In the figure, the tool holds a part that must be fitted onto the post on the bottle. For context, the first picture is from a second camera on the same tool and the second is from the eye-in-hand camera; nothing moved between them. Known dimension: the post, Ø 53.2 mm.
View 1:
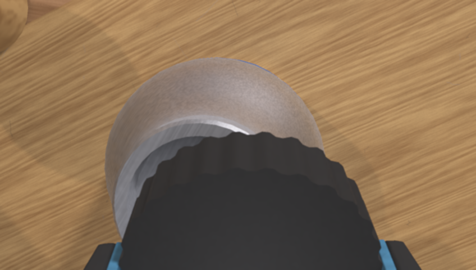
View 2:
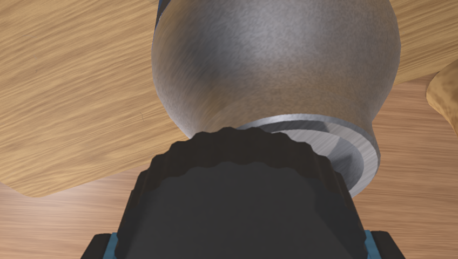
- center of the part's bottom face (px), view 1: [248, 231]
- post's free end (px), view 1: [199, 209]
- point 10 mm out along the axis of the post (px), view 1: [194, 221]
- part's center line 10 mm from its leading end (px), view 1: [249, 261]
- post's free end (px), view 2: [287, 176]
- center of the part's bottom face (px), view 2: [239, 222]
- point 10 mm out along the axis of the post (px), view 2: [291, 207]
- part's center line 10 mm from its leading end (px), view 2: [239, 250]
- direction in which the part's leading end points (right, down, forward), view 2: [0.02, -0.50, 0.87]
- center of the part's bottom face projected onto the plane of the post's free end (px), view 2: [237, 176]
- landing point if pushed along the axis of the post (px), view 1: [249, 211]

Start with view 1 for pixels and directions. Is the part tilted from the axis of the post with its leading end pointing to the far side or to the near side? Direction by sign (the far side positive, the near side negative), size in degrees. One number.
-20

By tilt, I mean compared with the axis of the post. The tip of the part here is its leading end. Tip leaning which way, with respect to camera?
Toward the camera.

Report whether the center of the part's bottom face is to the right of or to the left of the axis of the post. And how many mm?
right, 14.6 mm
